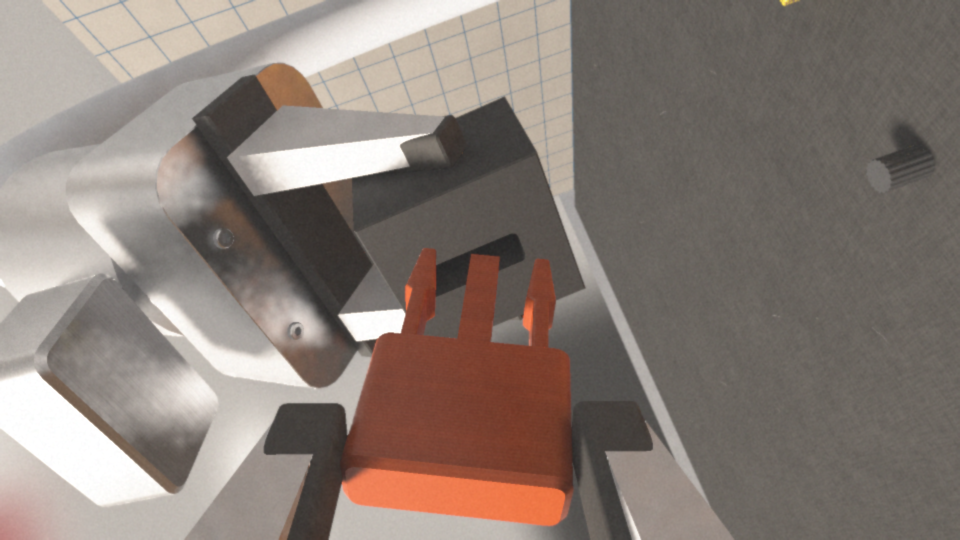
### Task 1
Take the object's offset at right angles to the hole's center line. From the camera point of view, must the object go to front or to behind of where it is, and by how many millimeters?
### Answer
To behind, 15.4 mm

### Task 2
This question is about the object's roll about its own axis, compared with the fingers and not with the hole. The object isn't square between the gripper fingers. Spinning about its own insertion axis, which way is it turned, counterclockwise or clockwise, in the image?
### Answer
clockwise

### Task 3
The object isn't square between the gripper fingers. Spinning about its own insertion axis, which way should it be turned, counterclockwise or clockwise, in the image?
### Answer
counterclockwise

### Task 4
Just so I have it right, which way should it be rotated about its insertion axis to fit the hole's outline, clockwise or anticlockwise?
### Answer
Anticlockwise

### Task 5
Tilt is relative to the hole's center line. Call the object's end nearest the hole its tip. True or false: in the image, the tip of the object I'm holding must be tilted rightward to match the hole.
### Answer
False
